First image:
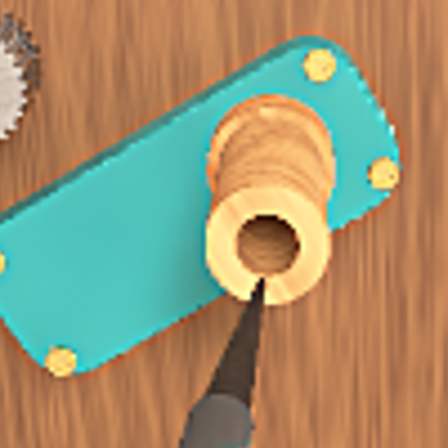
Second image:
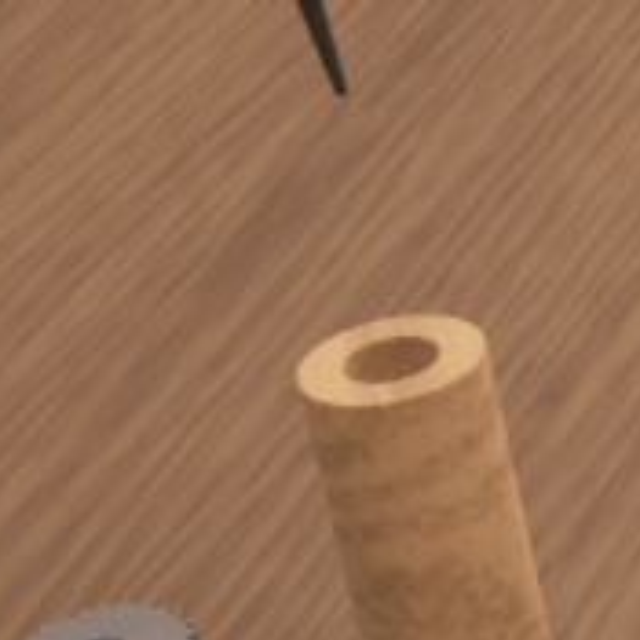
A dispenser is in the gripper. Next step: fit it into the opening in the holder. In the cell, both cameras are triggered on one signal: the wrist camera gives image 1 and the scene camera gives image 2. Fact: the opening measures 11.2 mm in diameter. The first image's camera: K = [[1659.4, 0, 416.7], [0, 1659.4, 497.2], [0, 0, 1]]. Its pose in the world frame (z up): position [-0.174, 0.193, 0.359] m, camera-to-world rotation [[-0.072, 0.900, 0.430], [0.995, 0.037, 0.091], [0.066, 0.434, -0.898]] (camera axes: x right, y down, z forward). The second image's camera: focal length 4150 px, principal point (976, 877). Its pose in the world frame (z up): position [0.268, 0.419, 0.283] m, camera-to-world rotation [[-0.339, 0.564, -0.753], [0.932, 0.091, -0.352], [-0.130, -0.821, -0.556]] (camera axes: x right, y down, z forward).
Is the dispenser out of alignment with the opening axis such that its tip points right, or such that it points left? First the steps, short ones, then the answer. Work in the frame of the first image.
Tip at (261, 282)
50 mm back along its center line: (220, 427)
If it were straight, that would be at (254, 407)
The difference has a component of 33.3 px left
At about 7.89 px/mm, that's 33.3 / 7.89 = 4.2 mm
Its tail end leans asin(4.2 / 50) = 5° that way, so its tip points right
Final answer: right
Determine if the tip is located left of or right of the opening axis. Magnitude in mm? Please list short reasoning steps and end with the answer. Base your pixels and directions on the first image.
Tip at (261, 282), opening at (267, 245)
Gap along the axis ≈ 30.3 mm
Pushed straight in, it lands at (264, 226)
Its miss has a component of 3.3 px left
Scale that way ≈ 5.87 px/mm
Offset = 3.3 / 5.87 = 0.6 mm
Final answer: left, 0.6 mm
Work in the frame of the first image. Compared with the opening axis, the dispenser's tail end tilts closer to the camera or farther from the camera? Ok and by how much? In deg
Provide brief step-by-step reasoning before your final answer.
Tip at (261, 282)
50 mm back along its center line: (220, 427)
If it were straight, that would be at (254, 407)
The difference has a component of 22.6 px farther from the camera
At about 7.22 px/mm, that's 22.6 / 7.22 = 3.1 mm
Its tail end leans asin(3.1 / 50) = 4° that way, so its tip points closer to the camera
Final answer: farther, 4°
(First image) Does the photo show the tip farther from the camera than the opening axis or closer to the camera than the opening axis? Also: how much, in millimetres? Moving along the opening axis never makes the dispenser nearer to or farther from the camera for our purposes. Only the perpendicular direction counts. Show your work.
The first image: tip at (261, 282), opening at (267, 245)
The second image: tip at (342, 93), opening at (390, 359)
Let g be the gap along the axis, d the offset away from the first image's camera, and s the offset to the right in the first image
s ≈ -0.6 mm
In the first image it looks 5.7 mm out along the axis: 0.29 g + 0.96 d = 5.7
In the second image it looks 28.7 mm out along the axis: 0.9 g - 0.36 d - 0.24 s = 28.7
Solving: g = 30.4 mm, d = -3.3 mm
Final answer: closer, 3.3 mm
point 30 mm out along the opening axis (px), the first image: (264, 303)
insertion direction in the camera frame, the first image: [-0.07, -0.43, 0.90]
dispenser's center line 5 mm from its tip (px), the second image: (327, 51)
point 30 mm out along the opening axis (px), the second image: (332, 110)
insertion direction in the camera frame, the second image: [0.13, 0.82, 0.56]
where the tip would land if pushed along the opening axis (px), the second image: (400, 345)
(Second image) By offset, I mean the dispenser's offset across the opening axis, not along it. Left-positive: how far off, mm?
-1.4 mm
